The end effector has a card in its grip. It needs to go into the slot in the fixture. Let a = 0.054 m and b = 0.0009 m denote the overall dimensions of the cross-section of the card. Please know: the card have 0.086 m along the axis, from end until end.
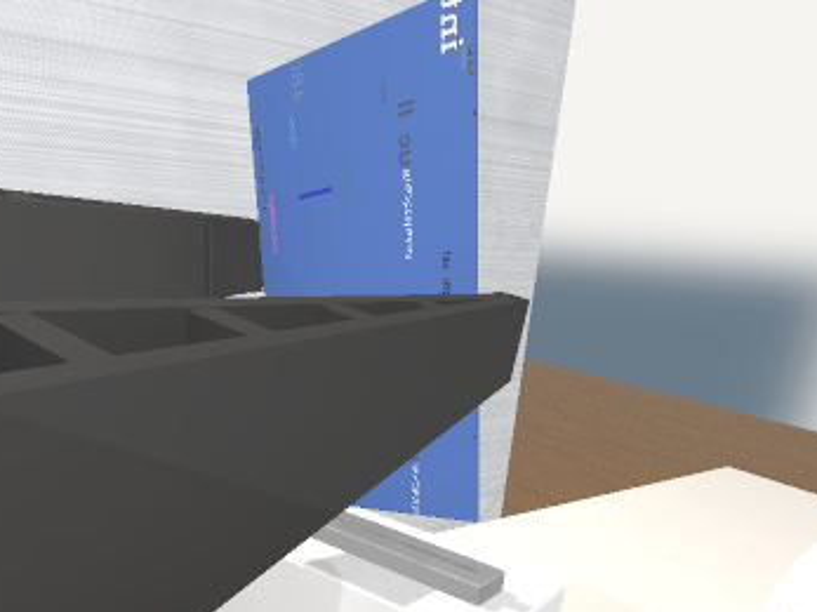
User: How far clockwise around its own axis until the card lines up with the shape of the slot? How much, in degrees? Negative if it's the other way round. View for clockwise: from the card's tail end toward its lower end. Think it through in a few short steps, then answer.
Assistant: Across its lower end, its midline runs from x=286, y=498 to x=471, y=521
Matched to the slot, that would run from x=286, y=498 to x=471, y=521
So it's rolled about 0°
=> 0
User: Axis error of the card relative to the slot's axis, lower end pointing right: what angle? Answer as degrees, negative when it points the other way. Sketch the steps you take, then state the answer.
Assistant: Lower end at x=369, y=508
50 mm back along its center line: x=357, y=254
If it were straight, that would be at x=383, y=252
The difference has a component of 26.8 px left
At about 5.33 px/mm, that's 26.8 / 5.33 = 5.0 mm
Its tail end leans asin(5.0 / 50) = 6° that way, so its lower end points right
=> +6
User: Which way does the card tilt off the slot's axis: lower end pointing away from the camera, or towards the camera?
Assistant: Towards
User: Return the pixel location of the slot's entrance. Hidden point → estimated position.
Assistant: x=369, y=530
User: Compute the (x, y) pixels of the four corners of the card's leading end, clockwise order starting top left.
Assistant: x=285, y=498, x=288, y=498, x=472, y=520, x=470, y=521
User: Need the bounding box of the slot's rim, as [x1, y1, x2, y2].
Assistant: [280, 496, 476, 572]
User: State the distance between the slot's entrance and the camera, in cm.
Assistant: 15.0 cm
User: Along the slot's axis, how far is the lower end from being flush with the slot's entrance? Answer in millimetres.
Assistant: 5.2 mm
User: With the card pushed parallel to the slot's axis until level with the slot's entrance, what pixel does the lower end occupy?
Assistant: x=367, y=530
